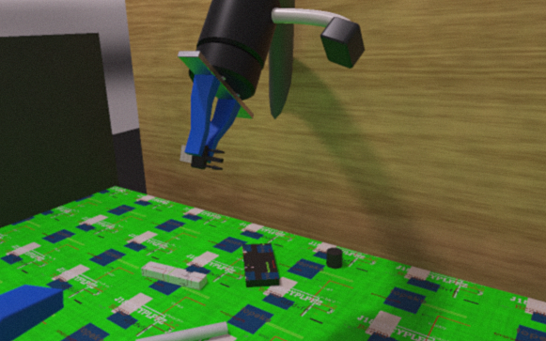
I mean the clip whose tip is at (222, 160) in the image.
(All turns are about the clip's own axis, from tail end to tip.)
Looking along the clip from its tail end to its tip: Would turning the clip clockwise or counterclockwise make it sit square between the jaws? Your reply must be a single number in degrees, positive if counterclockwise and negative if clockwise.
+22
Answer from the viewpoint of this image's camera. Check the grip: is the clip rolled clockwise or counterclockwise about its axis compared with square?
counterclockwise
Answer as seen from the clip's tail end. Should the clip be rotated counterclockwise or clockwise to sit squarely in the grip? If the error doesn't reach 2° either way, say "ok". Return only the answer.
counterclockwise
